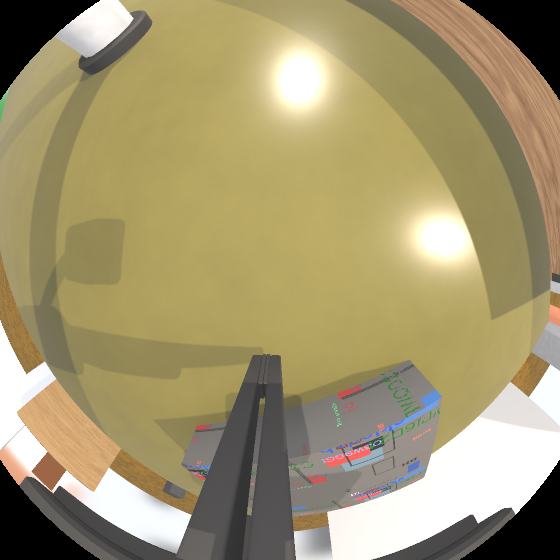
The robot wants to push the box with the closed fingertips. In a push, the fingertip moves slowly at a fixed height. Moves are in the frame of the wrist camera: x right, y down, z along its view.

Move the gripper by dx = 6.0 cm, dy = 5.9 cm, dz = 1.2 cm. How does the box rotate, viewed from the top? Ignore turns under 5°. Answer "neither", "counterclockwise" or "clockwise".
clockwise

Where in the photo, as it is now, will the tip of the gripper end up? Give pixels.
(350, 421)
